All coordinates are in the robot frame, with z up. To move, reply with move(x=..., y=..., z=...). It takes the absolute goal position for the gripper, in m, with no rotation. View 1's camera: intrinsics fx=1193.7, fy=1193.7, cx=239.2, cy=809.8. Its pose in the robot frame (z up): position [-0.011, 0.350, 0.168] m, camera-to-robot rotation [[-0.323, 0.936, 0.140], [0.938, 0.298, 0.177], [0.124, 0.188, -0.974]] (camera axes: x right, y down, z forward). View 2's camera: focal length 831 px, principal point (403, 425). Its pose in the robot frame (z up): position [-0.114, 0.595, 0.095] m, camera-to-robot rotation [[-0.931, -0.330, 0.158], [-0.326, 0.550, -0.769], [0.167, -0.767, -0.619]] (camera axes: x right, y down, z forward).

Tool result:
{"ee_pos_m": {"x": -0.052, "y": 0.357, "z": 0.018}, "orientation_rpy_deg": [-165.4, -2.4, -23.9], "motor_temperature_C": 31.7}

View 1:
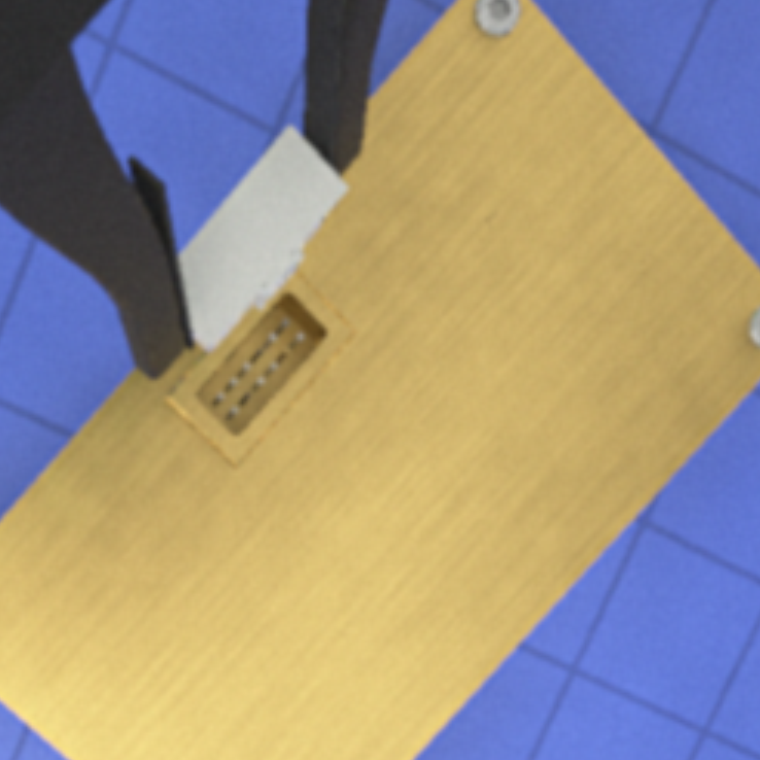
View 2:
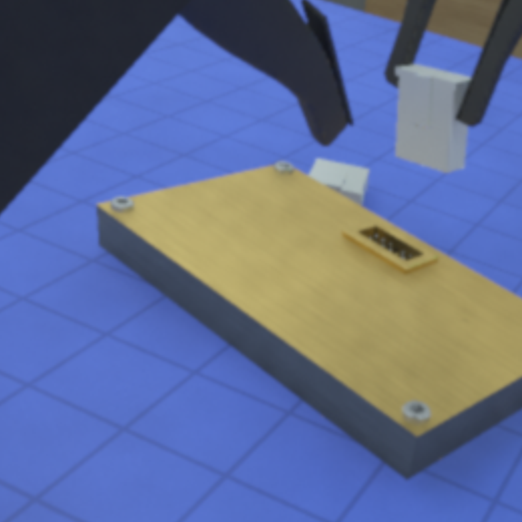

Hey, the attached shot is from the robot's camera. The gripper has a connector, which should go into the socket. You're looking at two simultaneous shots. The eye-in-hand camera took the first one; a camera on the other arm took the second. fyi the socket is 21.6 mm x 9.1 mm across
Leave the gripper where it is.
move(x=-0.052, y=0.357, z=0.018)
